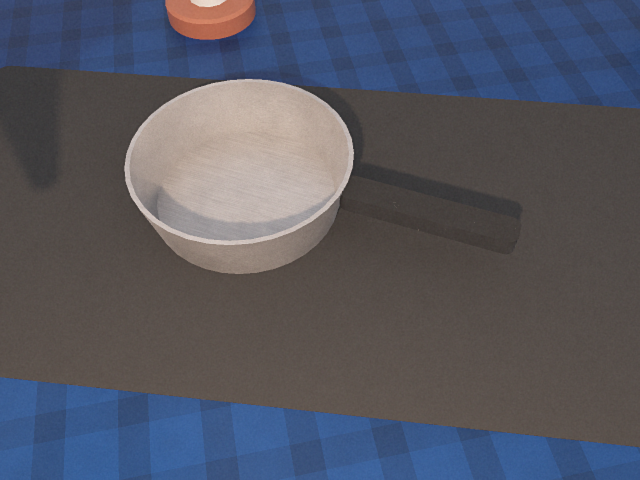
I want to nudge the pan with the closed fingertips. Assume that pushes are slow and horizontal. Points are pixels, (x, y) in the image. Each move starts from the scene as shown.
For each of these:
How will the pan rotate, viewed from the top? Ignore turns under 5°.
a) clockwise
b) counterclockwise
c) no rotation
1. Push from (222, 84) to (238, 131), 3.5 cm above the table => c
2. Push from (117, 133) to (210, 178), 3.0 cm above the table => b
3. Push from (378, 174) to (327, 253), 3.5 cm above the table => a
